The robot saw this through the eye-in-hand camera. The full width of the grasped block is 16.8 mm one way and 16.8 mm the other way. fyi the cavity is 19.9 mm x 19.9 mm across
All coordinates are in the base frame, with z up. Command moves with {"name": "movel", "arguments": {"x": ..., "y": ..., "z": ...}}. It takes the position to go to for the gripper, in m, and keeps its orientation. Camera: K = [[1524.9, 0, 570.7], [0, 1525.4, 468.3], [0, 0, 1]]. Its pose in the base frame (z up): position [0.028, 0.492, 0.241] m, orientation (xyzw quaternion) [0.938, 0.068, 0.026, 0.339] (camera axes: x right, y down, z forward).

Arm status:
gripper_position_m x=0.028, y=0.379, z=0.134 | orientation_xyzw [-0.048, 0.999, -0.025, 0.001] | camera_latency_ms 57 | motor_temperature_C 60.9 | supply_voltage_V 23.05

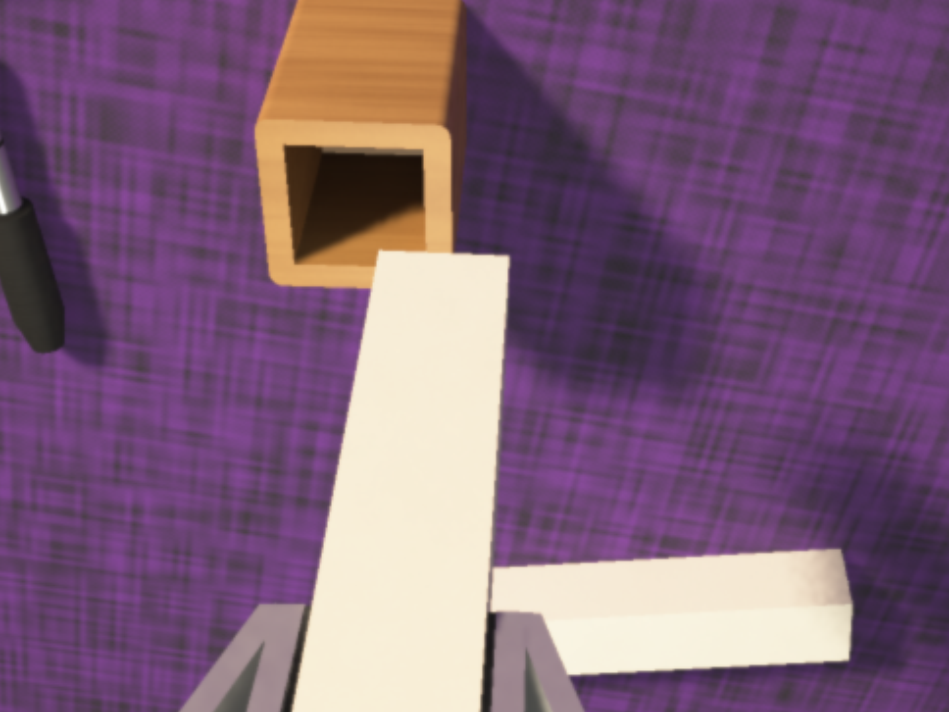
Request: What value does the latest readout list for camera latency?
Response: 57 ms

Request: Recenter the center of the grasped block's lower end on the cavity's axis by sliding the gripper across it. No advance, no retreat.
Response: {"name": "movel", "arguments": {"x": 0.014, "y": 0.377, "z": 0.134}}
